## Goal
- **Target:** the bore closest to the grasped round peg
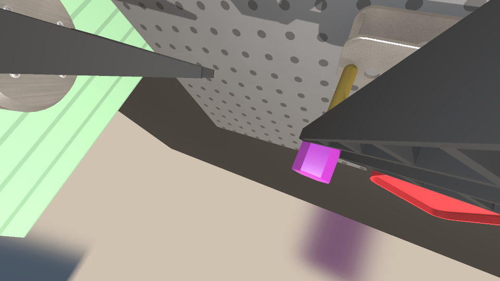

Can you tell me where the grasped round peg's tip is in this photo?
[352, 65]
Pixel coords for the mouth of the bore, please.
[371, 73]
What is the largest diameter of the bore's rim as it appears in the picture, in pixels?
16 px
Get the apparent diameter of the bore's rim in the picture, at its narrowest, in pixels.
10 px
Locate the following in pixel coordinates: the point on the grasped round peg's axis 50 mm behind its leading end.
[320, 149]
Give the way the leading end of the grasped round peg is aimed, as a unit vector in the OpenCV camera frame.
[0.39, -0.91, 0.13]
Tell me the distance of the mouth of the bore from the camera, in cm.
14.6 cm
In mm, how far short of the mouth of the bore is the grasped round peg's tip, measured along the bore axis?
0.3 mm
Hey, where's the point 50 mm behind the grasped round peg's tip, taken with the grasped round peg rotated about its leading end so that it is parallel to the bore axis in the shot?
[323, 143]
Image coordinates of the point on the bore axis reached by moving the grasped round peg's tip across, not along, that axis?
[371, 74]
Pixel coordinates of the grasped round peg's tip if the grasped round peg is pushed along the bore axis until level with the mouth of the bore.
[352, 65]
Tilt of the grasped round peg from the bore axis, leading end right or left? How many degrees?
right, 1°
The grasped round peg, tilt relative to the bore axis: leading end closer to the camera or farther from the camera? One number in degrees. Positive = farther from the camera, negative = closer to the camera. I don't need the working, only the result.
-11
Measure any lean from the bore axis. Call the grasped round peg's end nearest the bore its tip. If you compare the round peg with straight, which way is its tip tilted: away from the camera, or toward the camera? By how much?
Toward the camera, 11 degrees
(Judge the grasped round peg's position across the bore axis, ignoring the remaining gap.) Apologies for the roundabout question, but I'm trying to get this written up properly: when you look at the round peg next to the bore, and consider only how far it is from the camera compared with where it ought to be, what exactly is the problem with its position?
It's too close to the camera
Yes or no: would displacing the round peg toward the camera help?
No
